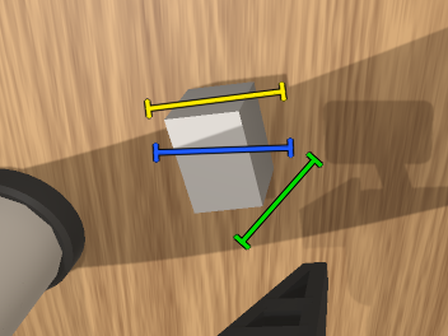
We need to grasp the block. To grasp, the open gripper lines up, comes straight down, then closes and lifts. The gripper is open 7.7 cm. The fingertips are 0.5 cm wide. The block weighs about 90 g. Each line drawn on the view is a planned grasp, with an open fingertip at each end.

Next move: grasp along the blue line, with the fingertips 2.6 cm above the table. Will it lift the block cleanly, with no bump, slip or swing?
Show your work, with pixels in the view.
Open fingertips: [156, 152] and [290, 147]
Way in: clear.
The fingers overlap it by 1.7 cm from their tips.
Width at the pads: 4.0 cm
Once gripped, the pads press on it about 5° from head-on.
Weight: about 90 g
Center of mass: [224, 146], 0.2 cm horizontally from the middle of where it's gripped
The pads can hold that.
Answer: Yes
